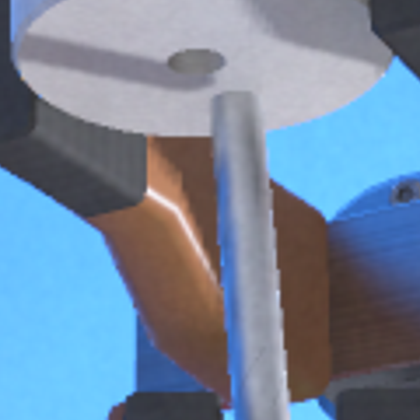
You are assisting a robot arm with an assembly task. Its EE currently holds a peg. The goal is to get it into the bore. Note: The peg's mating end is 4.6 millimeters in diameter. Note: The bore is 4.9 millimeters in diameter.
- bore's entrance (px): (196, 62)
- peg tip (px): (235, 101)
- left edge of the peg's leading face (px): (208, 103)
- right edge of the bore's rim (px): (226, 61)
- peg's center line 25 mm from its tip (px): (259, 389)
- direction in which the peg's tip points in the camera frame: [-0.08, -0.98, 0.18]
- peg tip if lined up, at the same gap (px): (197, 74)
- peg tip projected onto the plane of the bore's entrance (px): (235, 90)

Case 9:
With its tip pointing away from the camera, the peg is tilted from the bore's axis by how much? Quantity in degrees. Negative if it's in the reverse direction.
-1

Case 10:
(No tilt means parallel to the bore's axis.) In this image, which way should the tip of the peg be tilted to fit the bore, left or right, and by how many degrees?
Right, 2 degrees

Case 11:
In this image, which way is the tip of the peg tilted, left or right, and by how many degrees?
Left, 2 degrees

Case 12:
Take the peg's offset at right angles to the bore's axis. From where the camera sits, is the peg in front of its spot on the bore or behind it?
behind
